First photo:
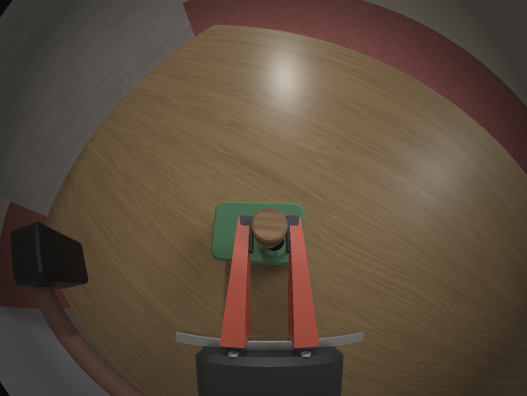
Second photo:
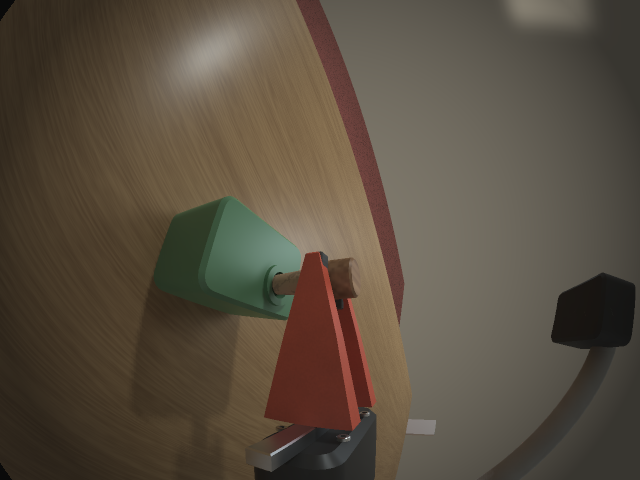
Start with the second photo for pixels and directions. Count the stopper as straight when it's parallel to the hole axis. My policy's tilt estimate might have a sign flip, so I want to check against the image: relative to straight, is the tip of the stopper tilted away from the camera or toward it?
The tip is tilted toward the camera.

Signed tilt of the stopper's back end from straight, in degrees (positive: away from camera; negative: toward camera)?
+6°

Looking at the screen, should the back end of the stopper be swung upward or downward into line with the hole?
downward

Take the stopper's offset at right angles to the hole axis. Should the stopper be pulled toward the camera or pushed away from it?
pushed

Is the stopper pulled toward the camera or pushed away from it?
pulled

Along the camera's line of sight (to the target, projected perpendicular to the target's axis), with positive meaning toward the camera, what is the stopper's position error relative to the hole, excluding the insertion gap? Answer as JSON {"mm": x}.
{"mm": 3}
